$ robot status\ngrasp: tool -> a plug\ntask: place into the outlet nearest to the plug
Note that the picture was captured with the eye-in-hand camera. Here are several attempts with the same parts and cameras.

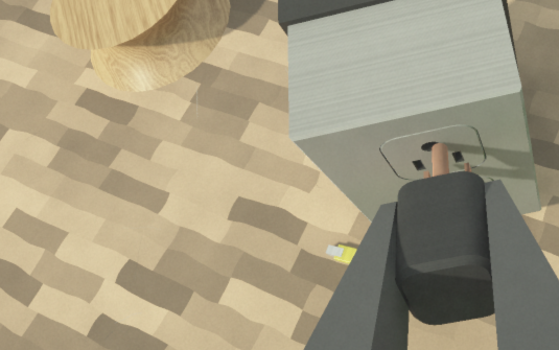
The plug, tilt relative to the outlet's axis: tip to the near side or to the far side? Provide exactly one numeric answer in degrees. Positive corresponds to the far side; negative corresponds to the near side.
21
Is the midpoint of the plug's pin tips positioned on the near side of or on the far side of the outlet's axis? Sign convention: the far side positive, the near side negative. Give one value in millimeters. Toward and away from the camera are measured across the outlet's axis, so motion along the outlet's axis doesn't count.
-0.4
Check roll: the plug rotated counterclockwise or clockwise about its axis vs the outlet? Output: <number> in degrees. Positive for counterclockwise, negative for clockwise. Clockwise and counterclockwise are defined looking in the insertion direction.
1
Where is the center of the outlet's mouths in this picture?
(435, 154)

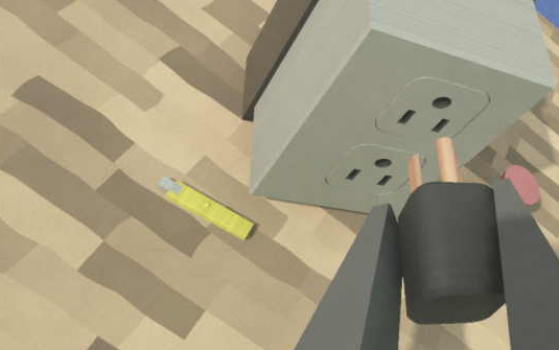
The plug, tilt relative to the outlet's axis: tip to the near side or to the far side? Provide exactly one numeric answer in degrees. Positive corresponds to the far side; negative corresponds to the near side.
0
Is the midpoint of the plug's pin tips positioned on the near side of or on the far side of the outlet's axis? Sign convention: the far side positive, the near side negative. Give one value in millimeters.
-3.2
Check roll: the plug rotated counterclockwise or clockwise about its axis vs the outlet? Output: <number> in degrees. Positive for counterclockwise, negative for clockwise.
15
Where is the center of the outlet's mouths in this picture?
(432, 112)

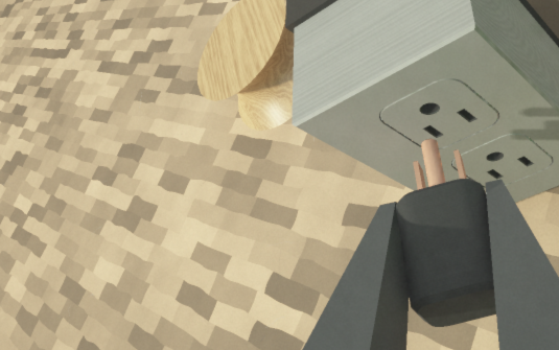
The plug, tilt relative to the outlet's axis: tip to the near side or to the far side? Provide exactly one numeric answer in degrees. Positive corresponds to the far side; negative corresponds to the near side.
0
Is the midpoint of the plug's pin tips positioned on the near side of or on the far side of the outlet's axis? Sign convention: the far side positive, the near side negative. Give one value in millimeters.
1.3
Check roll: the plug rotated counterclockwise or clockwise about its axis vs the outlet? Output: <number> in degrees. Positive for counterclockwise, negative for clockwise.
-21
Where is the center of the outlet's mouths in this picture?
(440, 117)
